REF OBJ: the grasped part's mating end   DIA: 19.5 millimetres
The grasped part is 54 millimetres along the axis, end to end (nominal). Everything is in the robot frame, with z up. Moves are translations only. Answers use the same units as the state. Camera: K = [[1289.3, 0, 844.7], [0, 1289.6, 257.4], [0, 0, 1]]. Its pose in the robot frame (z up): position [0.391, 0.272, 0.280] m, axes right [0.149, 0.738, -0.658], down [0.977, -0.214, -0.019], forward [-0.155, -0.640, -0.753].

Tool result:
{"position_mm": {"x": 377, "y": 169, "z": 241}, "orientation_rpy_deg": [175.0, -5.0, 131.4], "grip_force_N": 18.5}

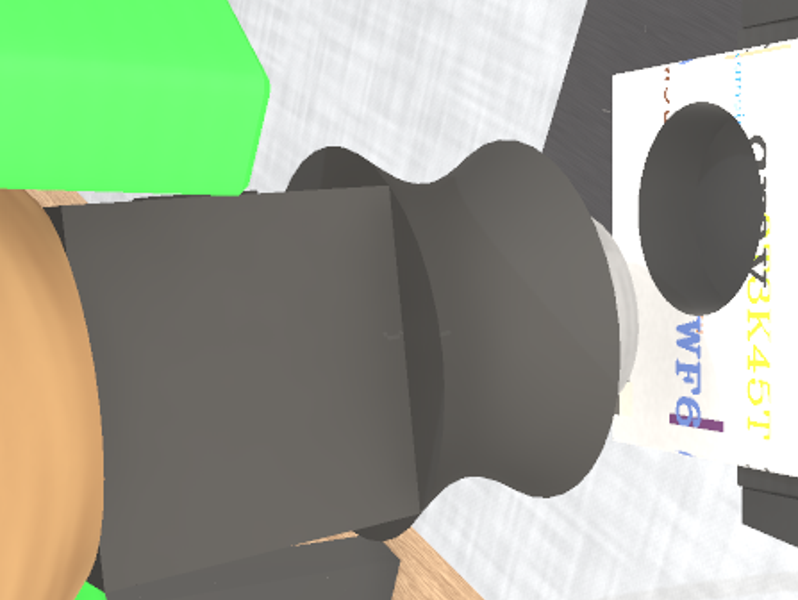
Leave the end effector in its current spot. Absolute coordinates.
{"x": 377, "y": 169, "z": 241}

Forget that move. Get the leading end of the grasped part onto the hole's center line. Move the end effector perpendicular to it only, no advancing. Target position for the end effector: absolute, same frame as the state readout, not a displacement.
{"x": 369, "y": 178, "z": 242}
